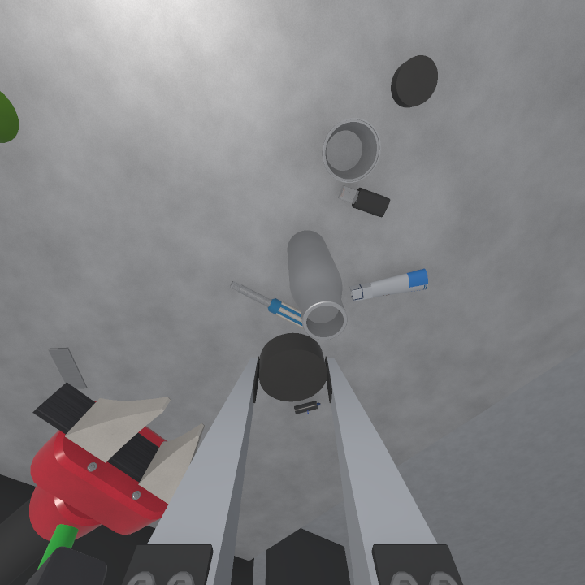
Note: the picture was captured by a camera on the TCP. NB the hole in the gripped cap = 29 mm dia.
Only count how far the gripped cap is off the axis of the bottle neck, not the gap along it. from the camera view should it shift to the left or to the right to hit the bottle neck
to the right

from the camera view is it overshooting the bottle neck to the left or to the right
to the left

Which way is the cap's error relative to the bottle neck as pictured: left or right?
Left
